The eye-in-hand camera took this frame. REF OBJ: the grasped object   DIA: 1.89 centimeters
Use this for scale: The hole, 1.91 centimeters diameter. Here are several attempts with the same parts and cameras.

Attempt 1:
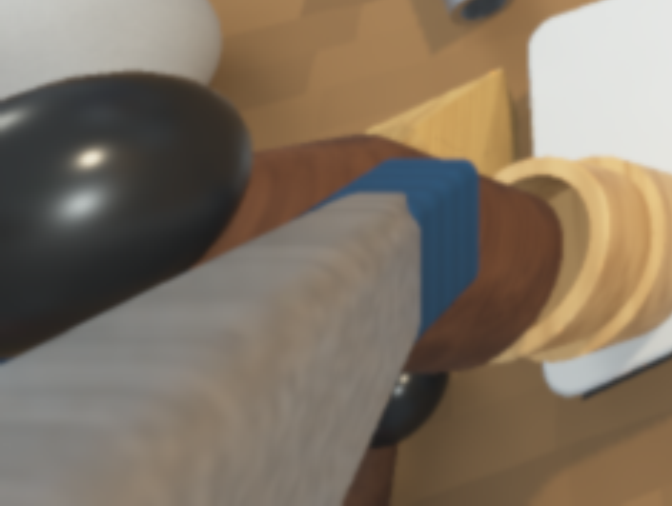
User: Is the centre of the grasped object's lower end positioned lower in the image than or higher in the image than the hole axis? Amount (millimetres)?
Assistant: 2.5 mm lower

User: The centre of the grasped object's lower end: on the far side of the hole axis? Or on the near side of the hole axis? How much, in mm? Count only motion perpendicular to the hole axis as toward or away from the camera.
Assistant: 0.1 mm to the near side
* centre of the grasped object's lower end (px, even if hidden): [490, 275]

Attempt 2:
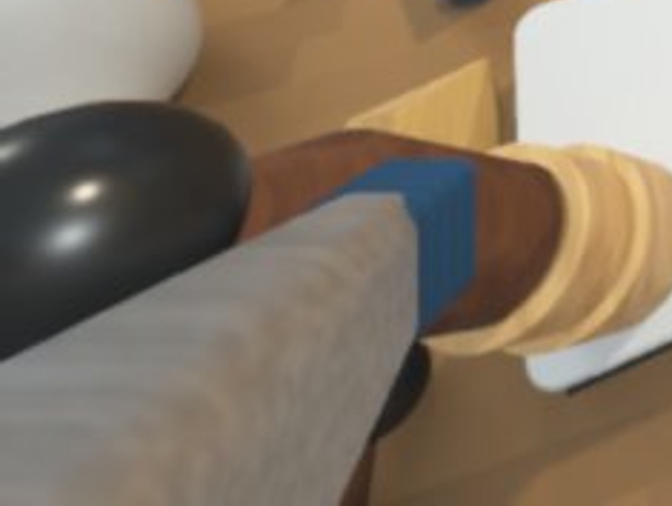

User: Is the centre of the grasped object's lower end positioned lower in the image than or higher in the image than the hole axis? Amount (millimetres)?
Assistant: 0.0 mm

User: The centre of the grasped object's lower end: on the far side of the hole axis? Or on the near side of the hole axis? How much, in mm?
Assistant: 0.0 mm
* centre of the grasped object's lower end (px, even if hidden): [491, 240]

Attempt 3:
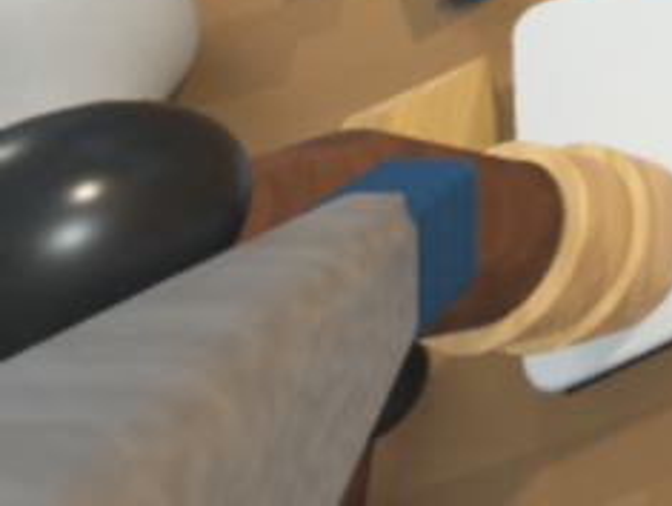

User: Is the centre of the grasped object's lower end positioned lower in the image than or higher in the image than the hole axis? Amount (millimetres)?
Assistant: 0.1 mm lower

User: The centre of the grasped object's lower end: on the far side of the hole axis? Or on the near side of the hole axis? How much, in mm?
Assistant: 0.0 mm
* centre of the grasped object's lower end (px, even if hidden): [491, 240]

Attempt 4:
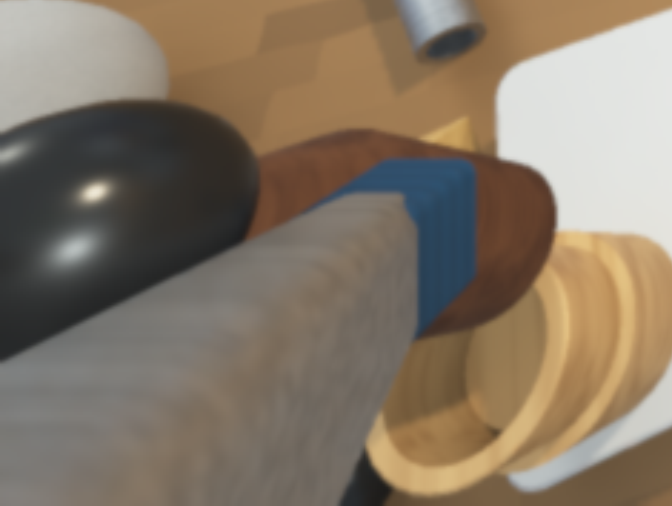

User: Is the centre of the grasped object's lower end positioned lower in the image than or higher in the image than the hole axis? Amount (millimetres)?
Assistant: 12.5 mm higher

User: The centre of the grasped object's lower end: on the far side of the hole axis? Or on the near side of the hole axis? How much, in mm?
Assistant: 0.3 mm to the far side
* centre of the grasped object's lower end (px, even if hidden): [484, 241]

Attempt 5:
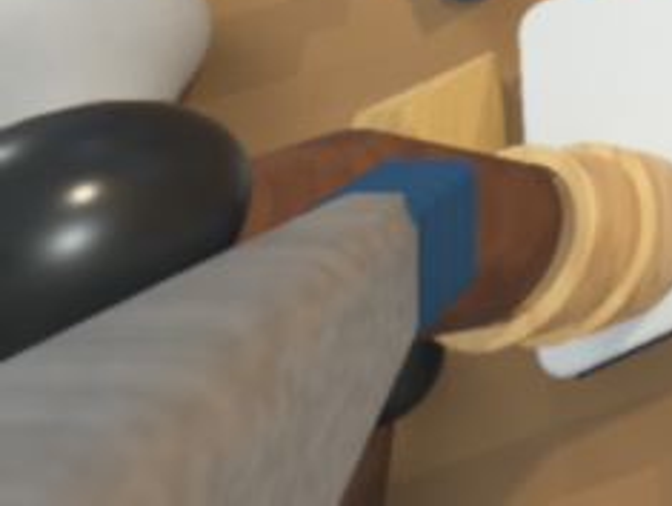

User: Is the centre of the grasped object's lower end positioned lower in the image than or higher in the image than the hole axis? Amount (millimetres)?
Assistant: 0.1 mm higher

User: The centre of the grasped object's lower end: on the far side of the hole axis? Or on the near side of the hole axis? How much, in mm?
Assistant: 0.0 mm
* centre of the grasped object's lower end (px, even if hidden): [491, 240]

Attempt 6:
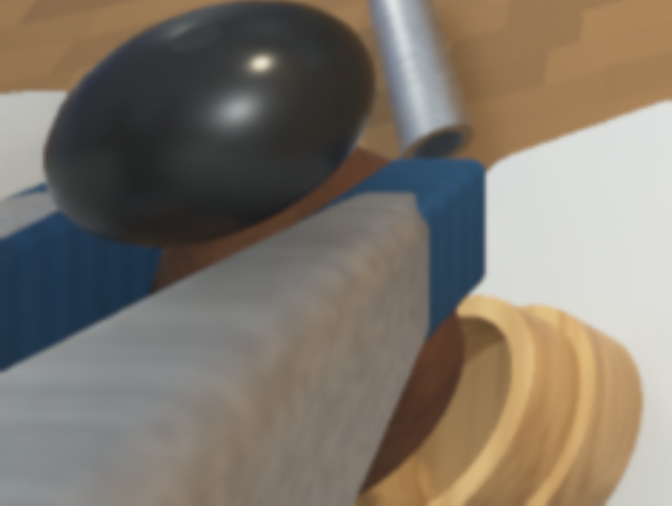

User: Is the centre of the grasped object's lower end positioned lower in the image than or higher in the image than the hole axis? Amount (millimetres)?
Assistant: 0.1 mm lower

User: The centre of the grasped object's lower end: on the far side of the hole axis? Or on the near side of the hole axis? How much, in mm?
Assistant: 0.0 mm
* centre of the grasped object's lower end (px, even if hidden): [365, 396]
